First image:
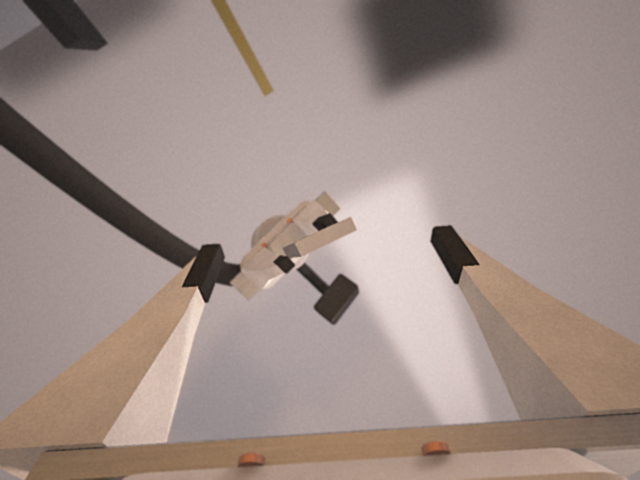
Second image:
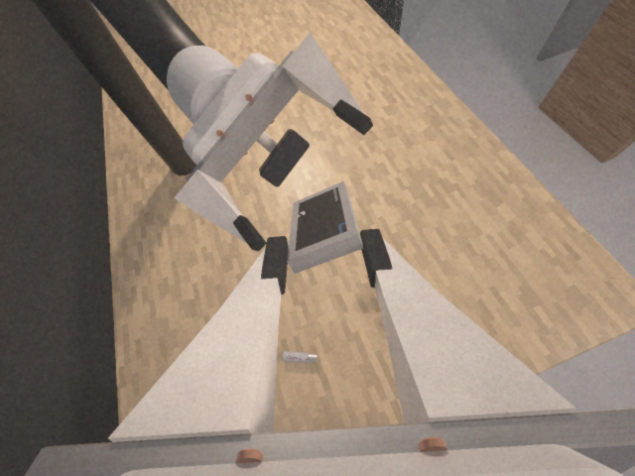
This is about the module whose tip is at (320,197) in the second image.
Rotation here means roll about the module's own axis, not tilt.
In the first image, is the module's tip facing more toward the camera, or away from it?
Toward
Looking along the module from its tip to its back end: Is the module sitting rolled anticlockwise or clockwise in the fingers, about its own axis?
Clockwise
